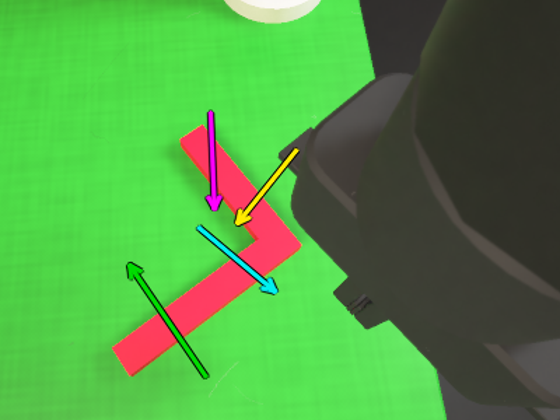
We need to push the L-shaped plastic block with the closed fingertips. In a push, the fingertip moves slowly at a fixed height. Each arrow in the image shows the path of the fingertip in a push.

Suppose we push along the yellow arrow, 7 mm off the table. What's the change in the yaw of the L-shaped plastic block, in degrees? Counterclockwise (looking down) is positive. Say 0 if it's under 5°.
0

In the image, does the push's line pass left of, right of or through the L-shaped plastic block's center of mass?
Through it

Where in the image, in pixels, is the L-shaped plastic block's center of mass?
(218, 247)

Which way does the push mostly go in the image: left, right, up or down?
down

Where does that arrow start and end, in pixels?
From (296, 150) to (237, 223)
